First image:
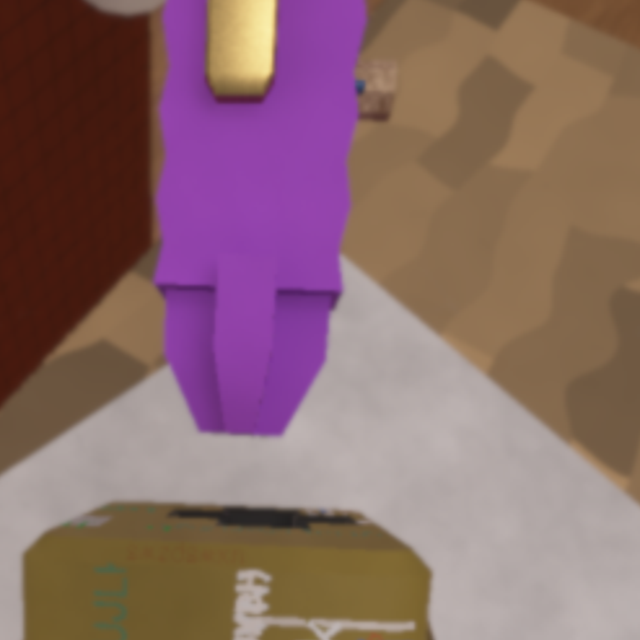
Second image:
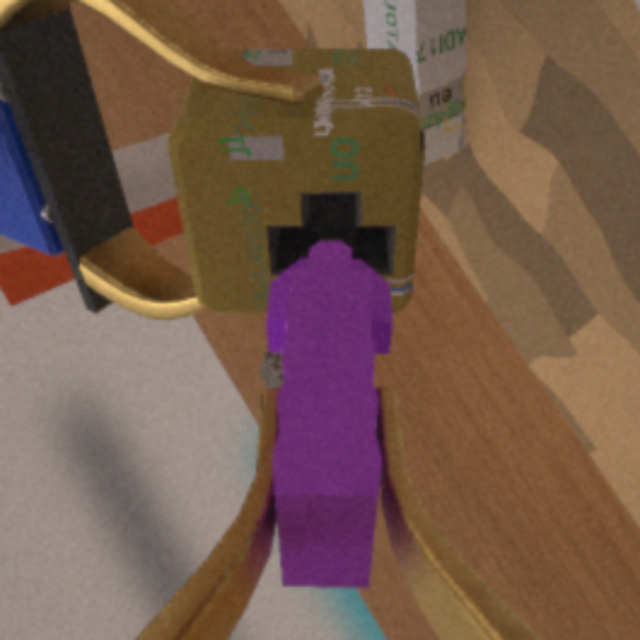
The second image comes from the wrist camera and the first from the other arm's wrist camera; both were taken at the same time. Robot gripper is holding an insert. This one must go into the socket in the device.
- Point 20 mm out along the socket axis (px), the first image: [269, 377]
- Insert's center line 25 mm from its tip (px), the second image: [329, 348]
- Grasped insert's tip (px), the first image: [240, 434]
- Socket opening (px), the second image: [331, 251]
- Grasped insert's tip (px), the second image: [330, 267]
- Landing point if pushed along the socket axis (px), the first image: [237, 515]
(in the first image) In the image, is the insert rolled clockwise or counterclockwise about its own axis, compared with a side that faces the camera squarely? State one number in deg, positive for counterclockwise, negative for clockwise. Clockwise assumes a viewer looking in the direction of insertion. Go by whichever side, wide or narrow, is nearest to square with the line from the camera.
-2
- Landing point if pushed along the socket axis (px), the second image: [331, 236]
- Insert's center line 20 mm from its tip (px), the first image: [249, 289]
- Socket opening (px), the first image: [262, 516]
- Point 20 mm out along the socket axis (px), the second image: [329, 306]
